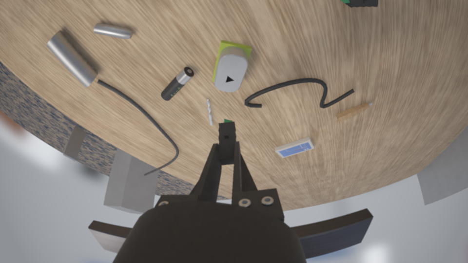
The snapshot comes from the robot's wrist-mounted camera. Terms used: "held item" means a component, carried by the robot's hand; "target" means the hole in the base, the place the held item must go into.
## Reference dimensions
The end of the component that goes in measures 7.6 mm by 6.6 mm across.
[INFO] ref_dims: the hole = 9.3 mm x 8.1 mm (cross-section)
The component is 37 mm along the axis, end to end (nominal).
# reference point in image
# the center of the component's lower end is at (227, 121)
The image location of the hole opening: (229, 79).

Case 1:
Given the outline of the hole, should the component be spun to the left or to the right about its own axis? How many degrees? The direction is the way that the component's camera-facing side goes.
Hard to tell from this view: somewhere between 12 deg right and 52 deg right. I'd look again from closer, or from another side.
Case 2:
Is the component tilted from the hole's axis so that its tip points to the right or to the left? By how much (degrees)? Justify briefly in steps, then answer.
Tip at (227, 121)
30 mm back along its center line: (228, 152)
If it were straight, that would be at (226, 153)
The difference has a component of 1.6 px to the right
At about 1.36 px/mm, that's 1.6 / 1.36 = 1.2 mm
Its tail end leans asin(1.2 / 30) = 2° that way, so its tip points to the left
Final answer: left, 2 deg
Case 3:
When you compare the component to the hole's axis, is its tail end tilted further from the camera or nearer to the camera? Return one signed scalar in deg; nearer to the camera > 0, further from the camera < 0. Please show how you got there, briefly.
Tip at (227, 121)
30 mm back along its center line: (228, 152)
If it were straight, that would be at (226, 153)
The difference has a component of 0.9 px nearer to the camera
At about 0.6 px/mm, that's 0.9 / 0.6 = 1.5 mm
Its tail end leans asin(1.5 / 30) = 3° that way, so its tip points further from the camera
Final answer: 3
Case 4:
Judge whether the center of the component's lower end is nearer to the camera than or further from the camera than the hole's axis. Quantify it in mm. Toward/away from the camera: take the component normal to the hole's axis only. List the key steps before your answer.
Tip at (227, 121), hole at (229, 79)
Gap along the axis ≈ 46.6 mm
Pushed straight in, it lands at (228, 83)
Its miss has a component of 4.0 px further from the camera
Scale that way ≈ 0.76 px/mm
Offset = 4.0 / 0.76 = 5.3 mm
Final answer: further, 5.3 mm
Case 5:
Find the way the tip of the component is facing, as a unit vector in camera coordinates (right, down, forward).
[-0.05, -0.81, 0.59]
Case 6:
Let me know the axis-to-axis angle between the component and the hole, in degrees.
4 deg
